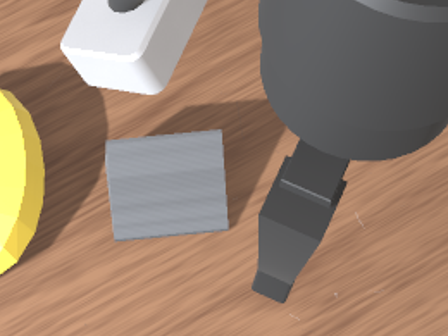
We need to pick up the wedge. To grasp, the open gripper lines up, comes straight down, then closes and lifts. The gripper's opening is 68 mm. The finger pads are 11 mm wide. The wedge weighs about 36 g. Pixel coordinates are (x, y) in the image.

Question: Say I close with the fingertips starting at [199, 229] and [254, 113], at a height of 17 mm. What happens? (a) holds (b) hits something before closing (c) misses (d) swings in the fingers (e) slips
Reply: e
